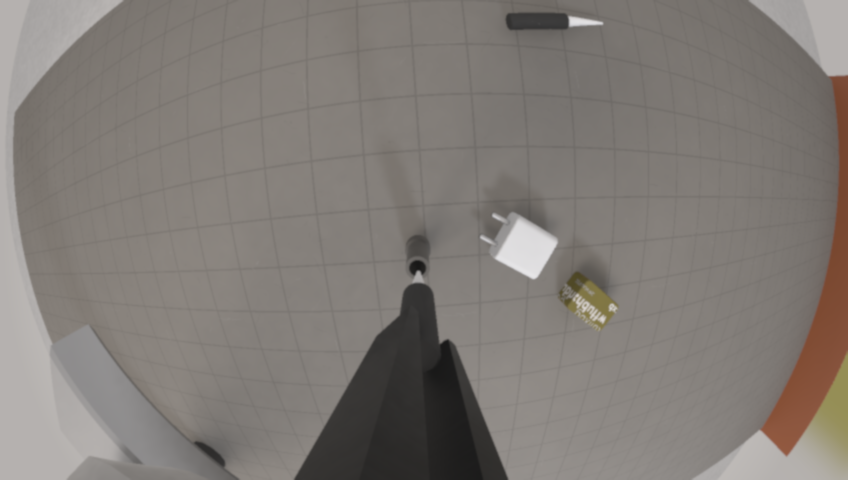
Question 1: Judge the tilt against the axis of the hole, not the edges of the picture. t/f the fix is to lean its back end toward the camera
false
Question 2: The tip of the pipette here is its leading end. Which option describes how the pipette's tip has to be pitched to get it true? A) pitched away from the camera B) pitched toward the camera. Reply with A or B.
B
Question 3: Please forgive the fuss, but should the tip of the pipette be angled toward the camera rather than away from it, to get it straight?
Yes
